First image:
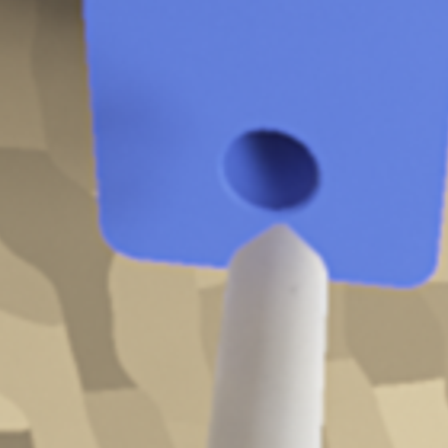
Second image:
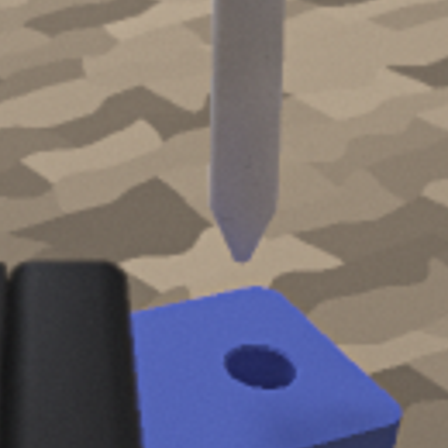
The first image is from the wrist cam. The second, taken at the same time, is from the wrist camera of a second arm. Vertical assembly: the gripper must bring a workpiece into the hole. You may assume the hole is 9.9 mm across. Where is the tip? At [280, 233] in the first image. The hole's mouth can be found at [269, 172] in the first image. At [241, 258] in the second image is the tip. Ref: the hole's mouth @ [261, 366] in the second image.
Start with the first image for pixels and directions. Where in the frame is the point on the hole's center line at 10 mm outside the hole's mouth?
[257, 225]
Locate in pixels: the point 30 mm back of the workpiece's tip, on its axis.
[266, 412]
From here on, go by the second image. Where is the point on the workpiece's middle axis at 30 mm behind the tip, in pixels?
[247, 55]
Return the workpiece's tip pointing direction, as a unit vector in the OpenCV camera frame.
[0.01, 0.90, 0.43]
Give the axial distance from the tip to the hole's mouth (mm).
16.6 mm
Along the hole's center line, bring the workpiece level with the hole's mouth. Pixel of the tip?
[227, 359]
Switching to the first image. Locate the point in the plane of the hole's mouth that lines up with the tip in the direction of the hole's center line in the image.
[300, 145]
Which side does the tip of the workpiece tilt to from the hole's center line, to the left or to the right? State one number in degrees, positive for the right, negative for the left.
-4
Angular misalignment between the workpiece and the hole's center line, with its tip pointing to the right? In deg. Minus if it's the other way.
-4
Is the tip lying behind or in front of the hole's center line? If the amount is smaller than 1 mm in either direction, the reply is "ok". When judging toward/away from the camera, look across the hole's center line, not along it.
In front
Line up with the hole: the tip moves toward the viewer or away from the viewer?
Away
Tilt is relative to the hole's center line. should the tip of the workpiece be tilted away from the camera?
no
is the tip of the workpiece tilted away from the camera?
yes
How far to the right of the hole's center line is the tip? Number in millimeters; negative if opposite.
2.4
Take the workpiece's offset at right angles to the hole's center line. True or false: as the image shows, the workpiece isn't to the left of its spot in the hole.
True
